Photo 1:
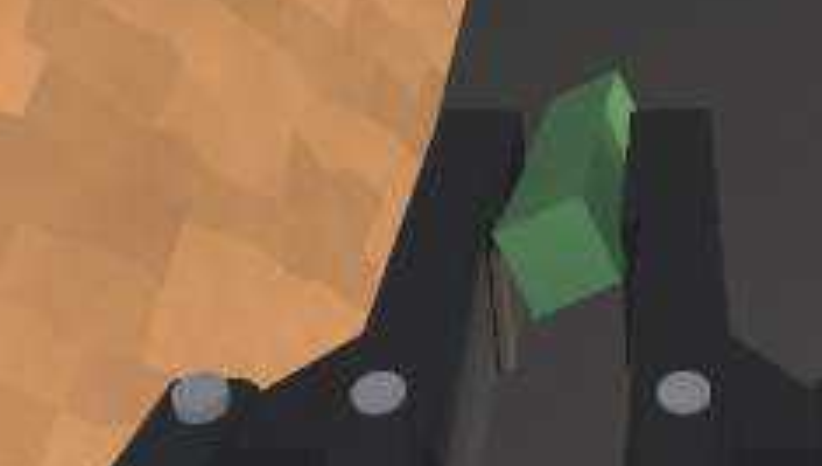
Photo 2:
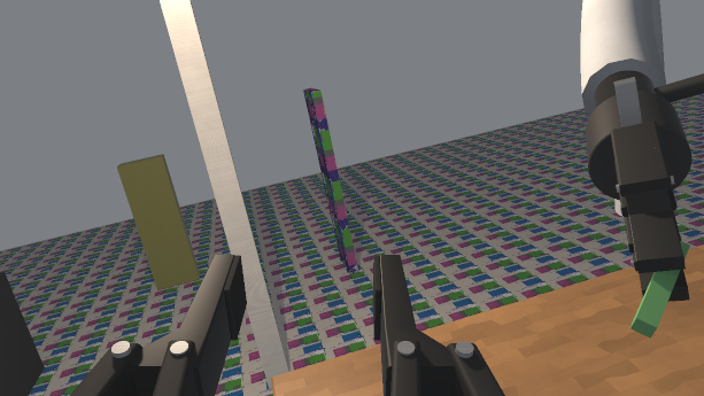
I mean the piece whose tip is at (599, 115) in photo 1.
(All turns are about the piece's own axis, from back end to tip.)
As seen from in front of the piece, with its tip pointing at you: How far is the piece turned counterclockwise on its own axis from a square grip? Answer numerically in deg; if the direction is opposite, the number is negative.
-25

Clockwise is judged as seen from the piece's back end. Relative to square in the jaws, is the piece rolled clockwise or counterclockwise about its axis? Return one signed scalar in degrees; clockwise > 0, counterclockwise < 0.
-25

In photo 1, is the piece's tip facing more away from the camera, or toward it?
away
